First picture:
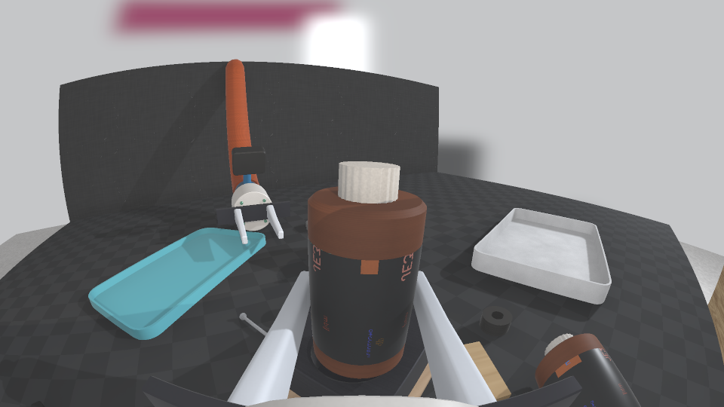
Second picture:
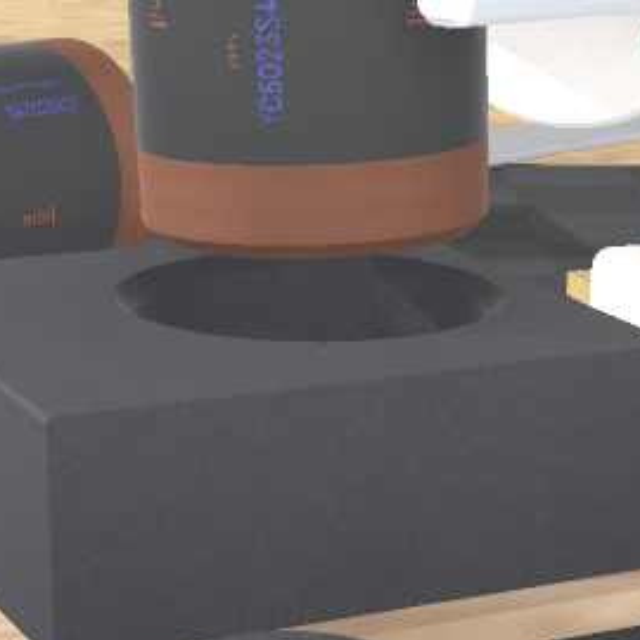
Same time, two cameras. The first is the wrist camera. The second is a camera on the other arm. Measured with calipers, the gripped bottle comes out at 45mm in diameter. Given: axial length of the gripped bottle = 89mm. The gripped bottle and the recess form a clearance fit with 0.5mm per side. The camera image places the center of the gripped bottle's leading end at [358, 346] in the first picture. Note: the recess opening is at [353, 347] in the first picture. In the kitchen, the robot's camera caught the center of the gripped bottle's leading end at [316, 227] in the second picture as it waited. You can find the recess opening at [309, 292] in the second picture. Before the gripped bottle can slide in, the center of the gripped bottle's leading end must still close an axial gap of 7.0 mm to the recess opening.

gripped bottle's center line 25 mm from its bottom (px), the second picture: [308, 30]
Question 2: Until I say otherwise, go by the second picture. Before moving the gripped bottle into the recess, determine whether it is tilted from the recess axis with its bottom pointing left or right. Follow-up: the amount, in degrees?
right, 2 degrees
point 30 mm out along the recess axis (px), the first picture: [352, 304]
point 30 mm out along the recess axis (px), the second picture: [310, 54]
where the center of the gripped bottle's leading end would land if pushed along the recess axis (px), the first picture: [358, 355]
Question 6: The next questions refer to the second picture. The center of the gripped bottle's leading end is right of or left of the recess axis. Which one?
right
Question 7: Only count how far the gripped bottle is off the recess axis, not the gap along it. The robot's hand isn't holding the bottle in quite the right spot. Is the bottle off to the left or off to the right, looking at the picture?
It's off to the right.
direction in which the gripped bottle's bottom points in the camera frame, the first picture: [-0.05, 0.97, 0.25]
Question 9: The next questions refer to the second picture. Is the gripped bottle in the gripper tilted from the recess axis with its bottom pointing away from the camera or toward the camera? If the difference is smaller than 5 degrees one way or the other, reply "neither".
neither
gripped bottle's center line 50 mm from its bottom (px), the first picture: [364, 261]
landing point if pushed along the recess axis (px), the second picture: [315, 280]
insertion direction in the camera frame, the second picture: [-0.02, 0.93, 0.37]
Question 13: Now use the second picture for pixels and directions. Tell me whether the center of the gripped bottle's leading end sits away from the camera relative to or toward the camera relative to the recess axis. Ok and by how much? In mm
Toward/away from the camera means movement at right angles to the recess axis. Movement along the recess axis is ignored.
away, 6.9 mm
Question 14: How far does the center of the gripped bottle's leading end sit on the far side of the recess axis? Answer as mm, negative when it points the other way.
6.9
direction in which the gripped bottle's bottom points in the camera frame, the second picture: [0.02, 0.94, 0.35]
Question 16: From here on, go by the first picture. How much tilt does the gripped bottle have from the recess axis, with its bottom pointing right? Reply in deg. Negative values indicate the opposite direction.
-3
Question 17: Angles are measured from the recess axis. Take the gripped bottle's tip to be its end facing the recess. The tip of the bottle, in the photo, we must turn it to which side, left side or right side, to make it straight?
right
